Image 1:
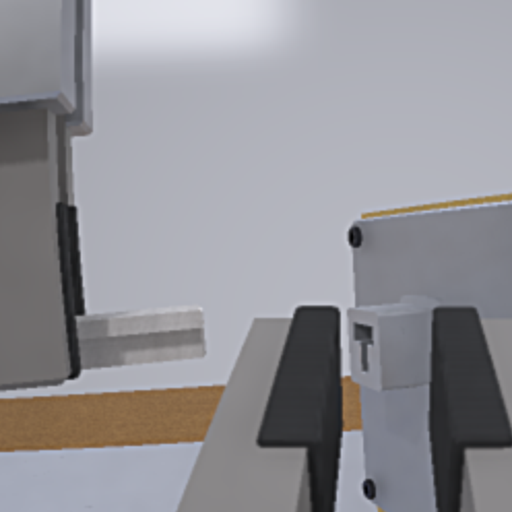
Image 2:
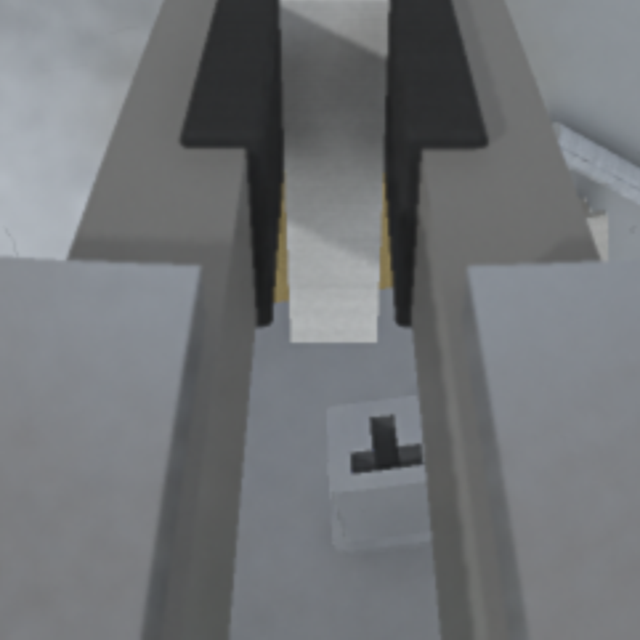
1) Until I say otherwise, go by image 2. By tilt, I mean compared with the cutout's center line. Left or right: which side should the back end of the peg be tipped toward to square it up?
Left
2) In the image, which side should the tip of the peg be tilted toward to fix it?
Right
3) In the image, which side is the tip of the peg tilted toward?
Left
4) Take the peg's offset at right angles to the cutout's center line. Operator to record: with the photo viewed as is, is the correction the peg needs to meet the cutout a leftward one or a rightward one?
Rightward
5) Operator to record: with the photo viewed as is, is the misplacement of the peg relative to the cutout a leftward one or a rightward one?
Leftward
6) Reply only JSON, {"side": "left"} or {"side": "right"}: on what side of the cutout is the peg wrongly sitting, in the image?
{"side": "left"}
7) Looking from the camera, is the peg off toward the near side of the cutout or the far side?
Near side
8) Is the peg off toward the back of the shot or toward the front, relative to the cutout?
Toward the front
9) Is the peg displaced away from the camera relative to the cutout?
No
